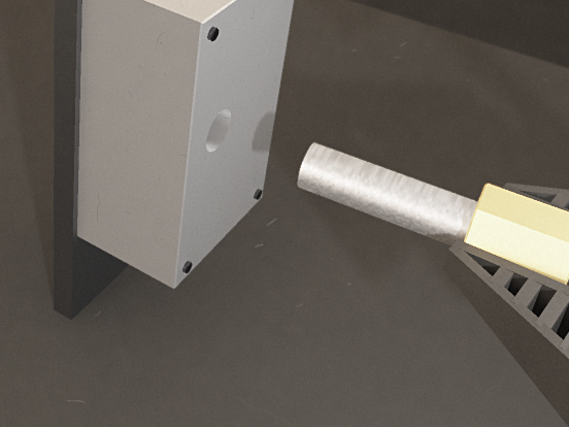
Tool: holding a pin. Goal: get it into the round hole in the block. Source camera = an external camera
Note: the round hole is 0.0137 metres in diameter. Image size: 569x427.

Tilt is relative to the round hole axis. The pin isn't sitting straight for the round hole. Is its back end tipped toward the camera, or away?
Away
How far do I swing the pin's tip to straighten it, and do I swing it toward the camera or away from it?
4.6°, away from the camera
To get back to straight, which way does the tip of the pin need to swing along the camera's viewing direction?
Away from the camera
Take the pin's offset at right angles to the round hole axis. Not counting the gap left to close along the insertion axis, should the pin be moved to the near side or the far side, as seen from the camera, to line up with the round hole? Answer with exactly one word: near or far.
far
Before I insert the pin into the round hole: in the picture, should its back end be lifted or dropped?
Dropped
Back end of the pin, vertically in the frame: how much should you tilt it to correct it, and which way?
3.5°, down
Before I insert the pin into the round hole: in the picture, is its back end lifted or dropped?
Lifted
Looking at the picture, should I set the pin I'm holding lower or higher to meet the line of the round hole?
lower
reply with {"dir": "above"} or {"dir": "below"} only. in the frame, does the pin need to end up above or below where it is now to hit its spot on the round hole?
{"dir": "below"}
